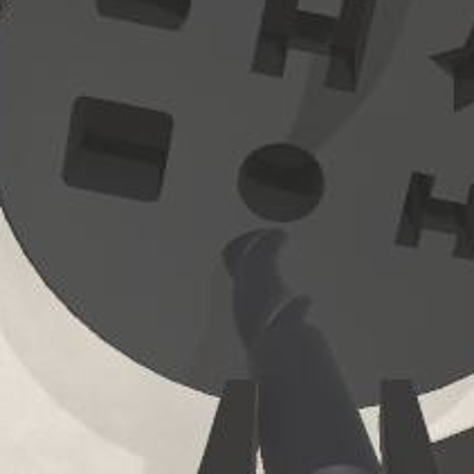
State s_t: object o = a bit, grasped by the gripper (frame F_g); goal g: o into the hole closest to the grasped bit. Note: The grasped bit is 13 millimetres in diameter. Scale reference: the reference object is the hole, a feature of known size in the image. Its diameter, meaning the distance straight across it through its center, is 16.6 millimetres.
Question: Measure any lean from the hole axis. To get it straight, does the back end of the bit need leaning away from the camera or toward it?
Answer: Away from the camera
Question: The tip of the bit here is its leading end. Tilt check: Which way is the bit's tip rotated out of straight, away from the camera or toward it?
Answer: The tip is rotated 13° away from the camera.
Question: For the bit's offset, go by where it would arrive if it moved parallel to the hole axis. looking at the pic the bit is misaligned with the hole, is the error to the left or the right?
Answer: to the left
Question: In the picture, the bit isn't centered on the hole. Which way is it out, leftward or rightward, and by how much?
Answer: Leftward, 2.8 mm
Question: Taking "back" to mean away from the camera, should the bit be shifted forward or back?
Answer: forward
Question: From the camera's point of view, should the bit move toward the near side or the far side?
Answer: Toward the near side.
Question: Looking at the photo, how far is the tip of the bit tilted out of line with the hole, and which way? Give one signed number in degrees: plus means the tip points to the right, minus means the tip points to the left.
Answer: -9°
